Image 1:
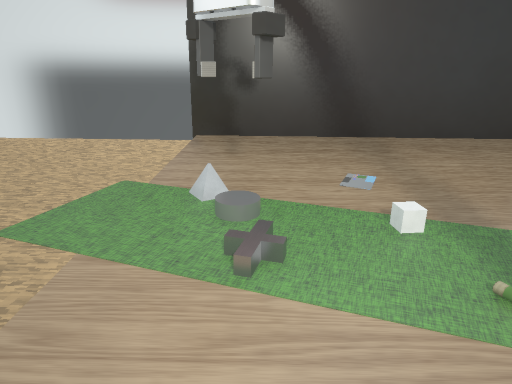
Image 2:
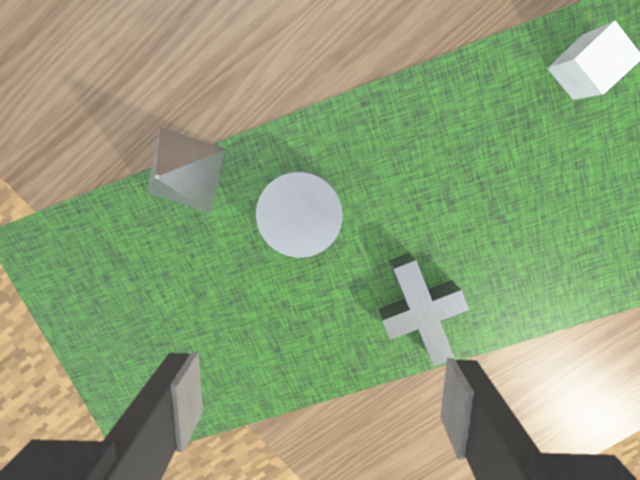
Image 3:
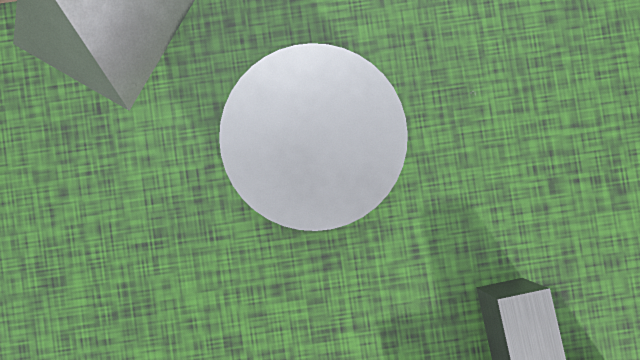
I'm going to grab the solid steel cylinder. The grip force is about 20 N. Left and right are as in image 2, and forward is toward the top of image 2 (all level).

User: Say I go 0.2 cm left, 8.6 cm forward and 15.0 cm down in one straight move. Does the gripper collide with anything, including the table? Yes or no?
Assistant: No
